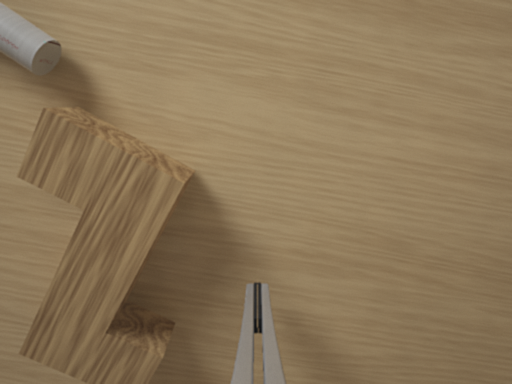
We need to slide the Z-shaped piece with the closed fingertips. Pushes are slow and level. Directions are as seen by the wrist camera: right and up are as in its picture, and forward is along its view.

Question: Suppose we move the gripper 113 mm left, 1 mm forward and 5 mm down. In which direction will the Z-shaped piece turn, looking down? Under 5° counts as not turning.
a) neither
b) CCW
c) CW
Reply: c

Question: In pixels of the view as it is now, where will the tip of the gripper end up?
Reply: [14, 300]

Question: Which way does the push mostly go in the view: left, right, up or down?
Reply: left
